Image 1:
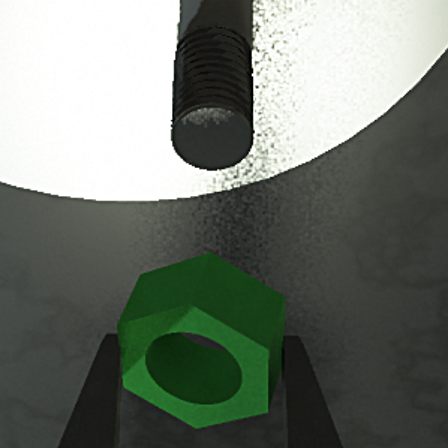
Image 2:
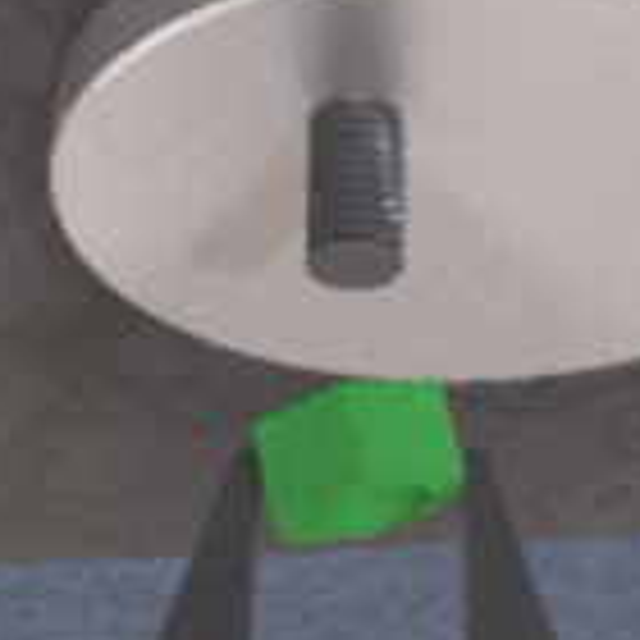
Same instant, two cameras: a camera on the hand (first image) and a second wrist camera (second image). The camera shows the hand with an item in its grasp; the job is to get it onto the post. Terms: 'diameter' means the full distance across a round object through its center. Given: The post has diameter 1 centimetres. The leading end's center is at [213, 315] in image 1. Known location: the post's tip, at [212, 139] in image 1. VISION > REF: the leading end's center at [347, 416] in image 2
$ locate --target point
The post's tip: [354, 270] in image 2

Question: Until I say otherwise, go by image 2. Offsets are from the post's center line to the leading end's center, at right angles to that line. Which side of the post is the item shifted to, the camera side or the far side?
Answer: The camera side, 9 mm.

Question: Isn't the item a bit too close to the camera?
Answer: Yes

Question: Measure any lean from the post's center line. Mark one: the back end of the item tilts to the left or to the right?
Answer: right

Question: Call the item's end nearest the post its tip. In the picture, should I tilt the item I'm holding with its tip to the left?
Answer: No

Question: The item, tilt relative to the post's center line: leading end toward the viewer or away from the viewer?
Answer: Toward

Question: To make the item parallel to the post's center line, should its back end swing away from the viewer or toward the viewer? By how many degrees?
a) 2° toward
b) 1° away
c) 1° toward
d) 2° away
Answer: a
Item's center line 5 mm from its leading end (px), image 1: [201, 346]
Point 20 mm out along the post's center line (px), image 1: [210, 257]
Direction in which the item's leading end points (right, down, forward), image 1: [0.25, -0.64, 0.72]
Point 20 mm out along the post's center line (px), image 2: [352, 463]
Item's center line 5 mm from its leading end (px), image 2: [361, 470]
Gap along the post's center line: 19 mm
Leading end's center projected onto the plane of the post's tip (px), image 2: [350, 222]
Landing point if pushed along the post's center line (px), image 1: [214, 202]
